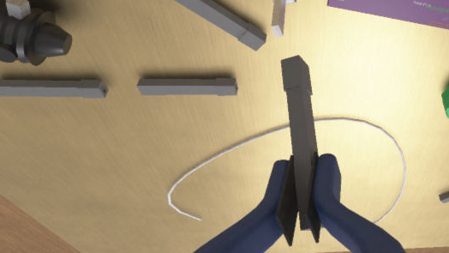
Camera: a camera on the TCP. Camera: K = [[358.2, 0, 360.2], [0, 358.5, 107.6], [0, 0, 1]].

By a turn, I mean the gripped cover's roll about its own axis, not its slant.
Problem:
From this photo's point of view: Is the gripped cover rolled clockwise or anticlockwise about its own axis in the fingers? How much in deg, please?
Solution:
5° anticlockwise
